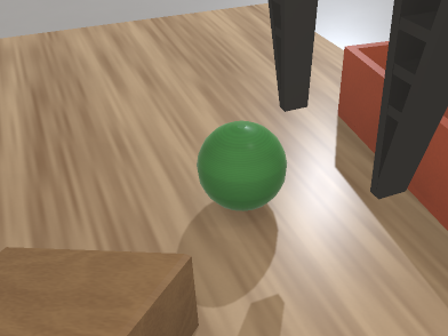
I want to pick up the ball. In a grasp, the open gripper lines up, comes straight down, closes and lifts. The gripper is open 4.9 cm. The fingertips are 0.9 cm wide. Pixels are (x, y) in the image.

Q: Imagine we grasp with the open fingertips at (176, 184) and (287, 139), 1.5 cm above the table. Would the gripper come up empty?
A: No
